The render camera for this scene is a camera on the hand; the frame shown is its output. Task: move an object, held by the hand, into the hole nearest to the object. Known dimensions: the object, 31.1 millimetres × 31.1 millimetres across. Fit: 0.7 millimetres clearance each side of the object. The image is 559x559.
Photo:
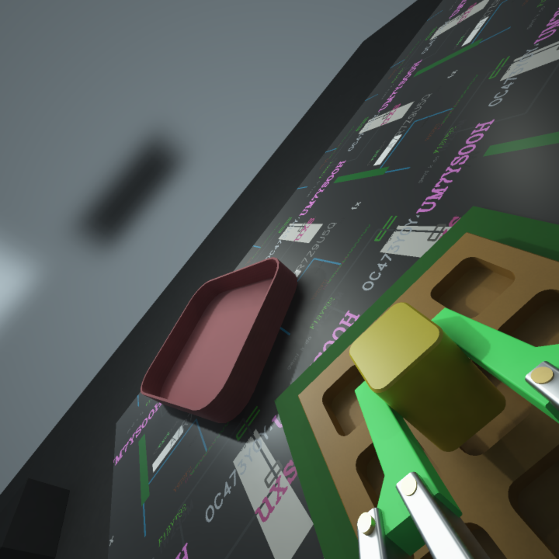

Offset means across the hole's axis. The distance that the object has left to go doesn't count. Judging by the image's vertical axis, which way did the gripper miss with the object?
Down
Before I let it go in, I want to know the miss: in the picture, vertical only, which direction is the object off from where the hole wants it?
Down
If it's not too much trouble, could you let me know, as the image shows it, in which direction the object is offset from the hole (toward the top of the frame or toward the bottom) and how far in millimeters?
Toward the bottom of the frame, 2.4 mm
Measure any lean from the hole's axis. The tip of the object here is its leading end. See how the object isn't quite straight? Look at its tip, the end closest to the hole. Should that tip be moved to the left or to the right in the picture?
Left
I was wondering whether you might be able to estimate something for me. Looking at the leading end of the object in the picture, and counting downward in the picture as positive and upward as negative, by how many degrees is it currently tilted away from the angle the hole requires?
+8°
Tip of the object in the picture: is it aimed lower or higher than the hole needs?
lower
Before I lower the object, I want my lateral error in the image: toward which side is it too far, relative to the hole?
The left.
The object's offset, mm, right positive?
-4.9 mm
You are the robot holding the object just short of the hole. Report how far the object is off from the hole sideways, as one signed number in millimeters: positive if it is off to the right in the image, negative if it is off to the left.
-4.9 mm
